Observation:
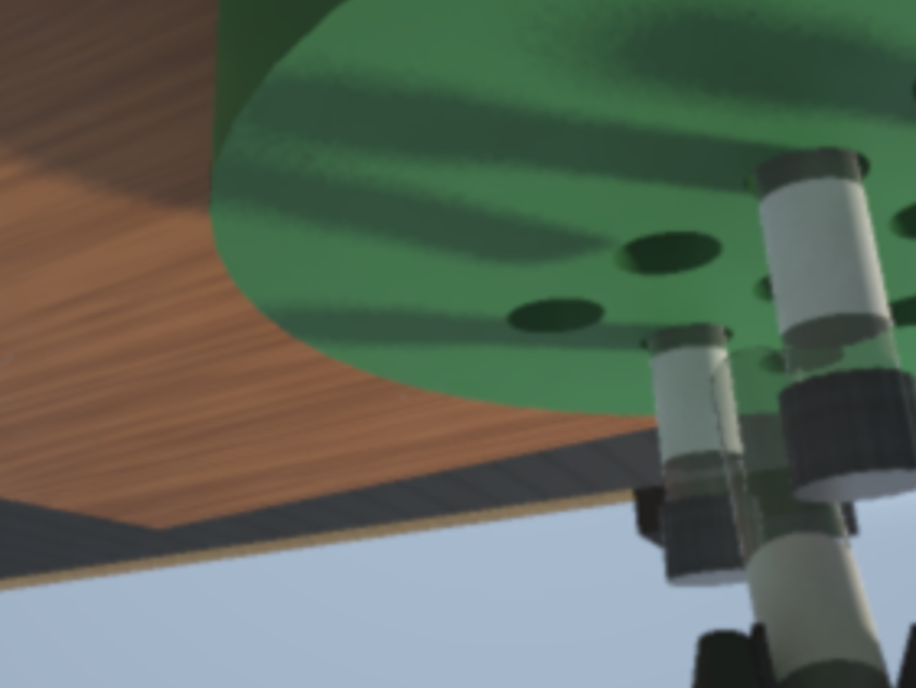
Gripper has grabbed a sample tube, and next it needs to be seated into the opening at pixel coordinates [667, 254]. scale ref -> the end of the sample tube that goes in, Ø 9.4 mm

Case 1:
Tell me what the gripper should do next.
Swing the sample tube's tail end 2° to the left and 32° further from the camera, pivoting on its tip. Shift the sample tube 7.1 mm to the left and 6.2 mm nearer to the camera. Then guide it straight in.
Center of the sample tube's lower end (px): [754, 378]
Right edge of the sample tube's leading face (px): [794, 372]
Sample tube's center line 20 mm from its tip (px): [789, 524]
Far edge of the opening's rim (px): [671, 274]
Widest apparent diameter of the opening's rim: 111 px
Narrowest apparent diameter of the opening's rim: 42 px
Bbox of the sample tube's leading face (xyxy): [713, 346, 794, 408]
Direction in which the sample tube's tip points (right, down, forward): [0.00, -0.53, 0.85]
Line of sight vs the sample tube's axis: 42°
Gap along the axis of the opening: 12.5 mm
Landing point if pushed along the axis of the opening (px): [737, 267]
